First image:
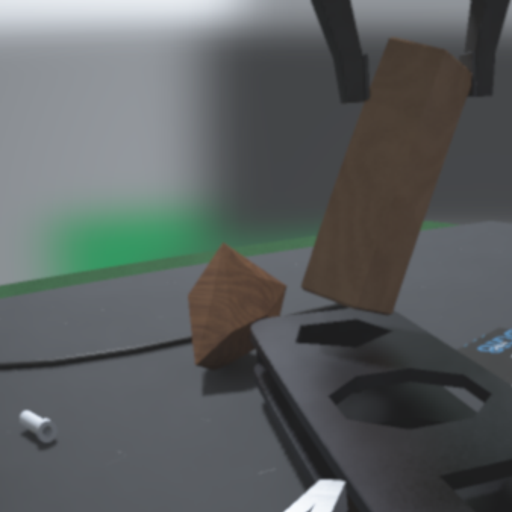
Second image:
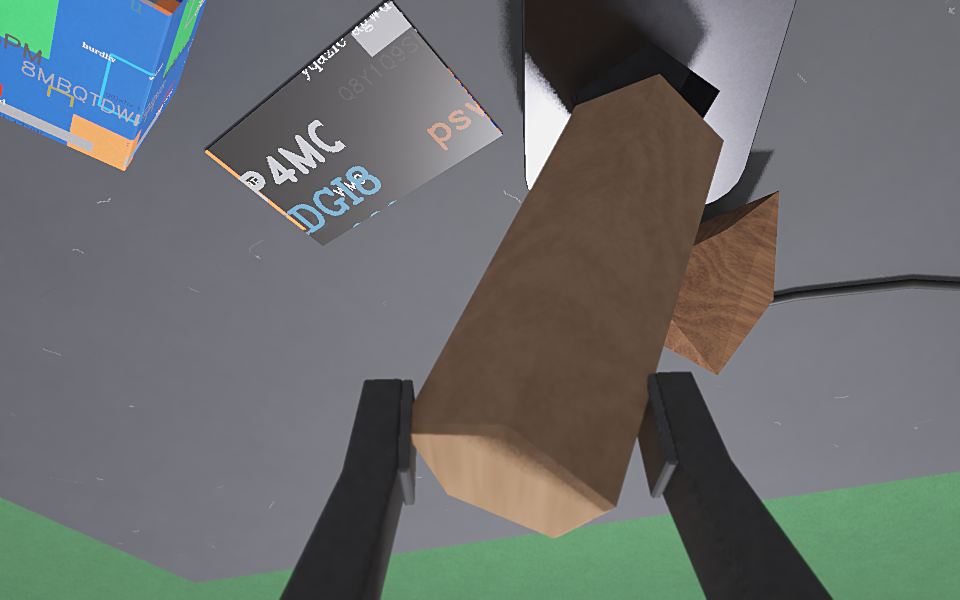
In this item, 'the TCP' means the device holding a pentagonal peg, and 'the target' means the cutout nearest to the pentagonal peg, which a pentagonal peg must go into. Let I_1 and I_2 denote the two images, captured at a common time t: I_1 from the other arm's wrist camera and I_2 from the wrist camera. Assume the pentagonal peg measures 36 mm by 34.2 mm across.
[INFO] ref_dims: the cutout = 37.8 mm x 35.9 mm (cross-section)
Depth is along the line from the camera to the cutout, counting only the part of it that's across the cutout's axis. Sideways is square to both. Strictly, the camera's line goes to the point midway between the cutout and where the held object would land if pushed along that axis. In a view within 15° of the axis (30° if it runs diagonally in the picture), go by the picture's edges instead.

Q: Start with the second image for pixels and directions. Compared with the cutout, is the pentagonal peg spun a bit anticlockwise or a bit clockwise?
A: clockwise
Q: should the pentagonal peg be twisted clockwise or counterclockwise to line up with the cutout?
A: counterclockwise
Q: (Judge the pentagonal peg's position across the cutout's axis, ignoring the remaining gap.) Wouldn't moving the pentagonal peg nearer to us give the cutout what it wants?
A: No
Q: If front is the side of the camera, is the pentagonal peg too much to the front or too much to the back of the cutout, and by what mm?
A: Too much to the front, 1.2 mm.
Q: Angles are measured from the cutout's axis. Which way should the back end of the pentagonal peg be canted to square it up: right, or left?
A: It should be canted right.
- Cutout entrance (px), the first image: [340, 332]
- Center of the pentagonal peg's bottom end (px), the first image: [342, 300]
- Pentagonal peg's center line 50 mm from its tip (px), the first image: [386, 171]
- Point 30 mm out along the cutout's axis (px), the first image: [337, 253]
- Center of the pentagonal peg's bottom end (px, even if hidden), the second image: [644, 139]
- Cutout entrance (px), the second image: [641, 115]
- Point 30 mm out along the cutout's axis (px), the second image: [659, 187]
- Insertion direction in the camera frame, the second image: [0.03, -0.75, 0.66]
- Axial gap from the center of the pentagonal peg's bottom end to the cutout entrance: 12.3 mm
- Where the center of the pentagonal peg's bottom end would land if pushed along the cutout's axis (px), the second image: [637, 112]
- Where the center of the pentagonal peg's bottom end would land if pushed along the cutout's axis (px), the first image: [343, 332]
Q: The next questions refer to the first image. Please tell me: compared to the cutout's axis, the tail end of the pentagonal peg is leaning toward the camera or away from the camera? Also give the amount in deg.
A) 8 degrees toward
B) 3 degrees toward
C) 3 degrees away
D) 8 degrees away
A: D
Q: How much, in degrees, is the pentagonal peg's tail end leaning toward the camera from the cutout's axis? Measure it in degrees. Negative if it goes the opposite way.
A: -8
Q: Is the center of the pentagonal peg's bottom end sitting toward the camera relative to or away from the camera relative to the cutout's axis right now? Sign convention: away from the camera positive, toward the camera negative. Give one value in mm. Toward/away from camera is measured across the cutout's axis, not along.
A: -0.6
